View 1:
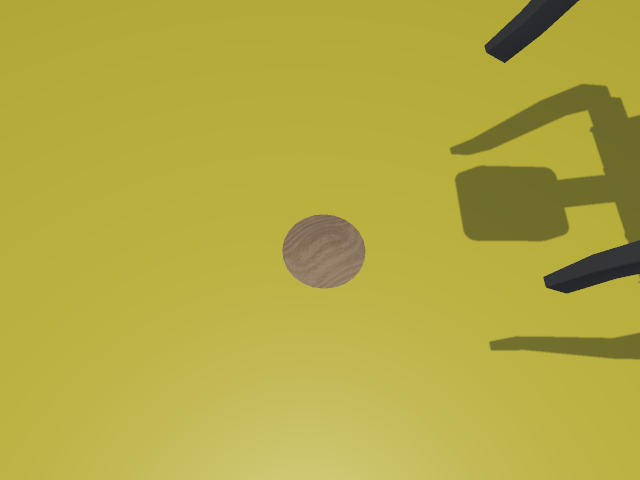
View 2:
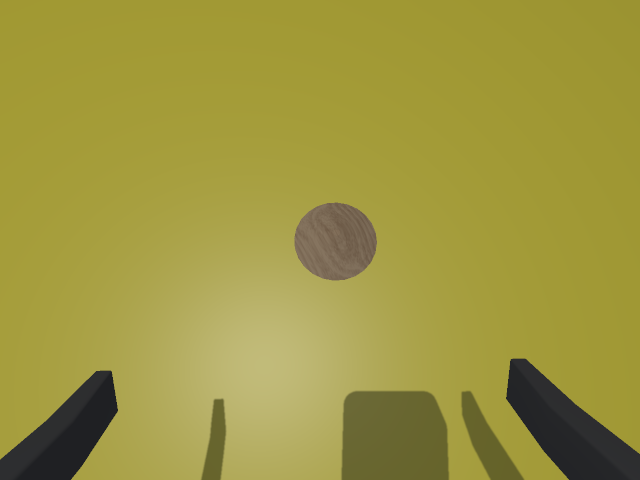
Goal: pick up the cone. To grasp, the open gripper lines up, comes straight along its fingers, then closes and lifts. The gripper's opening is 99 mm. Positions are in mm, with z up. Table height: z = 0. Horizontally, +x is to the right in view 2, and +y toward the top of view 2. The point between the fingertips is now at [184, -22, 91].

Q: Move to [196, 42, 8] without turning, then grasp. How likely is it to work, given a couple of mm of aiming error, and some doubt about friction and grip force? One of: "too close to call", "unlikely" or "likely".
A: unlikely

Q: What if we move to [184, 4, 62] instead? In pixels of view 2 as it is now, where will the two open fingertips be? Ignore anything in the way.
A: [164, 309] and [461, 301]

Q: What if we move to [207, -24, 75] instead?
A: [219, 401] and [565, 390]

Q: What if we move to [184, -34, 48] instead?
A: [164, 433] and [460, 423]

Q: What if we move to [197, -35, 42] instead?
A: [206, 432] and [490, 423]

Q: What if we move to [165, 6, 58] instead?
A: [113, 307] and [402, 299]

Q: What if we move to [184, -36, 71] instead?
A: [138, 443] and [485, 432]
